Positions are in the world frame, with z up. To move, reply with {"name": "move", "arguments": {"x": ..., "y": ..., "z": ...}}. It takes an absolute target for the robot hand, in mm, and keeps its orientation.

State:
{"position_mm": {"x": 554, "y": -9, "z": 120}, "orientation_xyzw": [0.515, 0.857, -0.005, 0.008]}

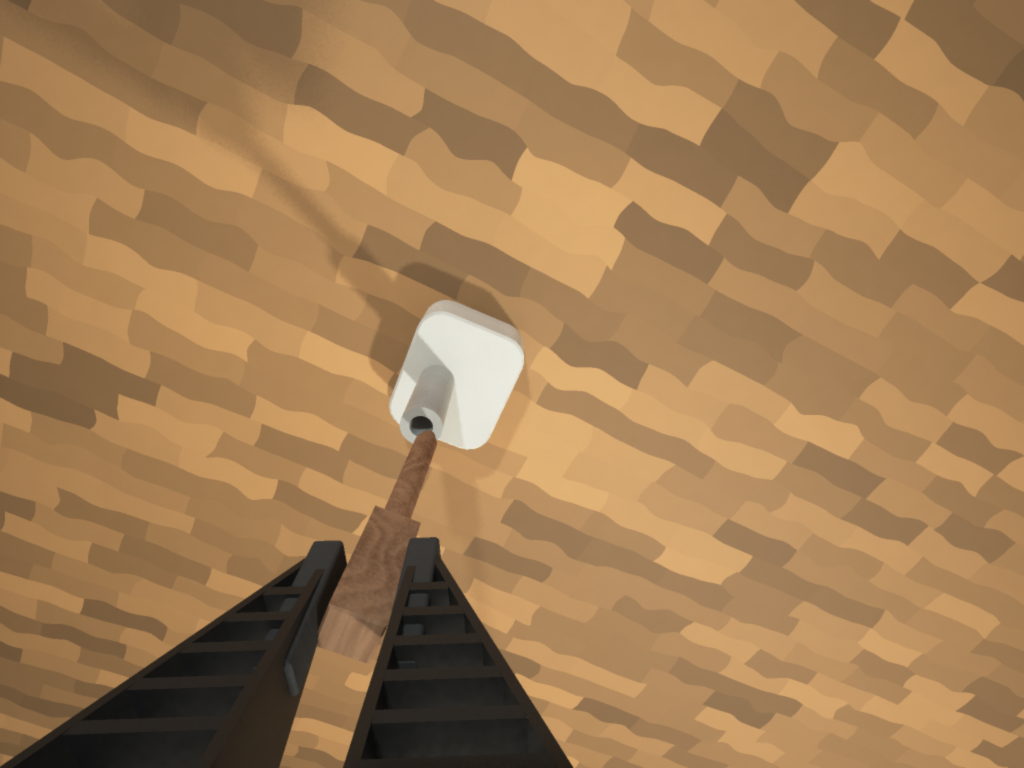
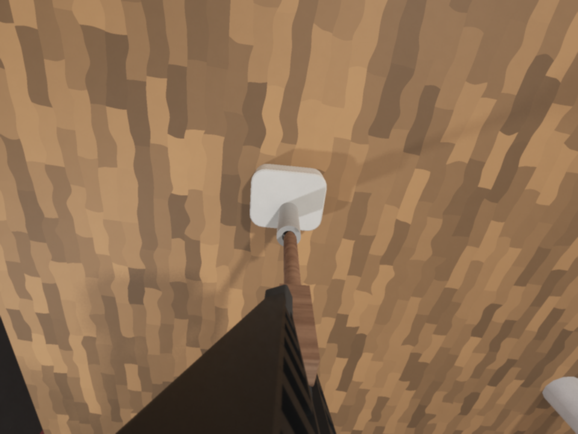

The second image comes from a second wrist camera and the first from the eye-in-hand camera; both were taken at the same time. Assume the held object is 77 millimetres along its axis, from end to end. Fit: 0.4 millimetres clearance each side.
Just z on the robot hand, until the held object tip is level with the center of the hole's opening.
{"name": "move", "arguments": {"x": 554, "y": -9, "z": 116}}

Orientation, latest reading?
[0.515, 0.857, -0.005, 0.008]
